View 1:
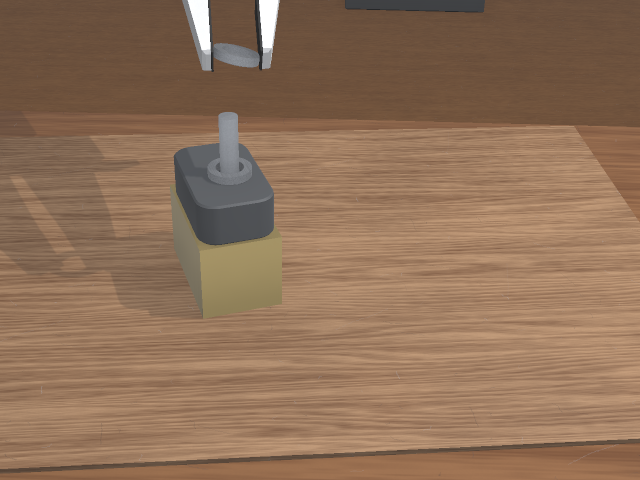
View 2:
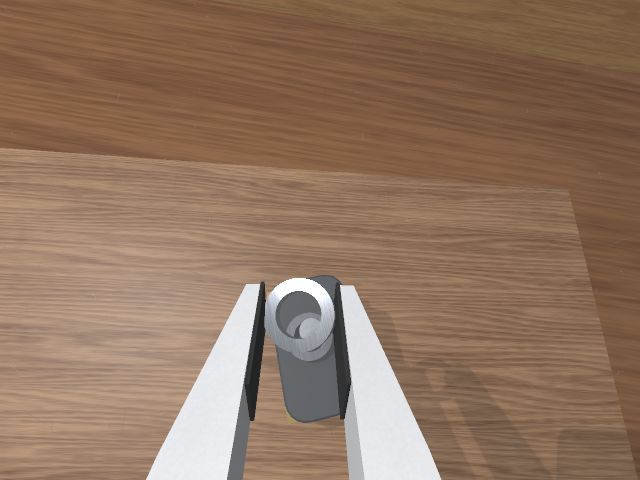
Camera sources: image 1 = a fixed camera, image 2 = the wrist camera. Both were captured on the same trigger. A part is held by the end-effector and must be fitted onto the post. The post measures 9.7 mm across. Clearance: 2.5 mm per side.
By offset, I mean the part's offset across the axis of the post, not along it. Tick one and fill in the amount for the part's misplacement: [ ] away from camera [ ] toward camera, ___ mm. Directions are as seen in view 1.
Toward camera, 1.7 mm
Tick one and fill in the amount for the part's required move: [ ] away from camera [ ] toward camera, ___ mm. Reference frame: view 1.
Away from camera, 1.7 mm
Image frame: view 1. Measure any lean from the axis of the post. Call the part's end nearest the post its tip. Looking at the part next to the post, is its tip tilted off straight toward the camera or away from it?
Its tip is tilted off toward the camera.
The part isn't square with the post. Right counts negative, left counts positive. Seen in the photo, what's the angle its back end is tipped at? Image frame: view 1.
-13°
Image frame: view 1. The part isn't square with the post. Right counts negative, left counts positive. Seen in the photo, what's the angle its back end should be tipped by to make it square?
13°
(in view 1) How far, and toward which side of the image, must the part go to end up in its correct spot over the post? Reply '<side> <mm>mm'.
left 4.3mm
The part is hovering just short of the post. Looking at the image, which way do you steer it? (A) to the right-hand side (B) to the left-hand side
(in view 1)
B
